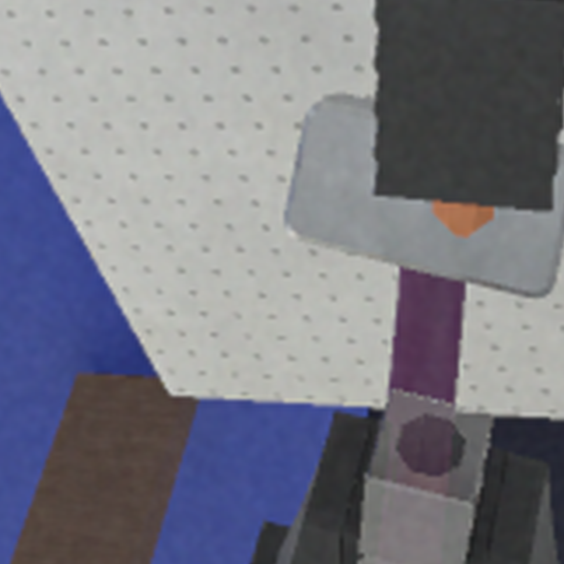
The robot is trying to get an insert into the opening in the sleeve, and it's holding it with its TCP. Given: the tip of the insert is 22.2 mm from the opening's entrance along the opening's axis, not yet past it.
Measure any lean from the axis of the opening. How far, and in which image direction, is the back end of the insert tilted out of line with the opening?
2° to the left
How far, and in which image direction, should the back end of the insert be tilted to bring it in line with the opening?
2° to the right
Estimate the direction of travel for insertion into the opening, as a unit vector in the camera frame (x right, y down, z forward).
[-0.02, 0.73, 0.69]
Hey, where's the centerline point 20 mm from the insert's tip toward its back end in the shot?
(470, 104)
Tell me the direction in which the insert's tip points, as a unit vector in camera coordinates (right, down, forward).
[0.03, 0.69, 0.72]
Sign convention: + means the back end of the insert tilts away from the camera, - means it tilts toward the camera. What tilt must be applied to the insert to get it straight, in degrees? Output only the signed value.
+4
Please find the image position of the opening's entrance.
(430, 445)
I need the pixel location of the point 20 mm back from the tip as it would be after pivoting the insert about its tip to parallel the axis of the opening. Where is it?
(480, 95)
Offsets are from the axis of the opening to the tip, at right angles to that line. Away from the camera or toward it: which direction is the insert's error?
Away from the camera.
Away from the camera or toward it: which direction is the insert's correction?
Toward the camera.
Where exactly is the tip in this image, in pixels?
(462, 226)
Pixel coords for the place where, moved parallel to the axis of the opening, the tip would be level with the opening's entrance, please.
(445, 350)
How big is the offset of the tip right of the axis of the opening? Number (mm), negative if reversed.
+0.1
